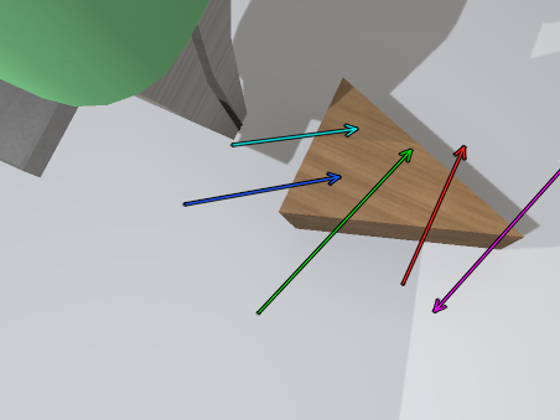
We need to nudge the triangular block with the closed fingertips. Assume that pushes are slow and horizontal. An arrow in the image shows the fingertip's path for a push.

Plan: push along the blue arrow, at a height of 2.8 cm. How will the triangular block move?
It slides along with almost no turn.
